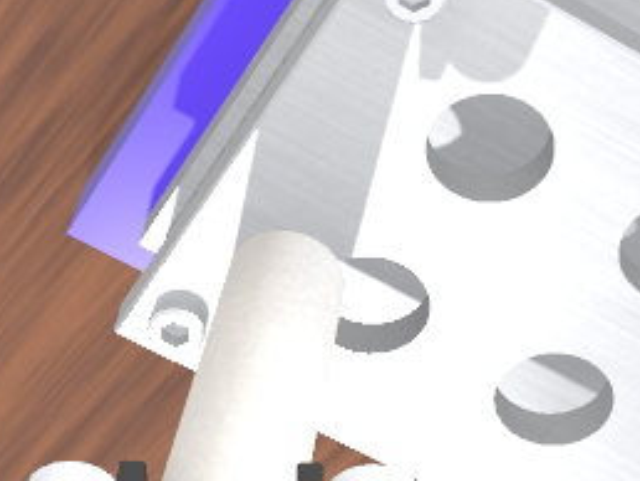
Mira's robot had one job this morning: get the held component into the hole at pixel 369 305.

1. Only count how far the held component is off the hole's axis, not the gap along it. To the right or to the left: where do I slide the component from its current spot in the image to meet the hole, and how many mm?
To the right, 9.3 mm
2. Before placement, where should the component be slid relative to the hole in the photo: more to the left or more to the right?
It should be slid more to the right.
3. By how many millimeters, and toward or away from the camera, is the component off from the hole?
2.9 mm toward the camera.
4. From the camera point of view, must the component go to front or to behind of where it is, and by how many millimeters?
To behind, 2.9 mm
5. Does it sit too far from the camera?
No.
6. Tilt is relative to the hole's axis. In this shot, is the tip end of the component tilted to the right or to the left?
It's tilted to the right.
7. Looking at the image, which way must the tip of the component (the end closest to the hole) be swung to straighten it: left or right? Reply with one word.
left
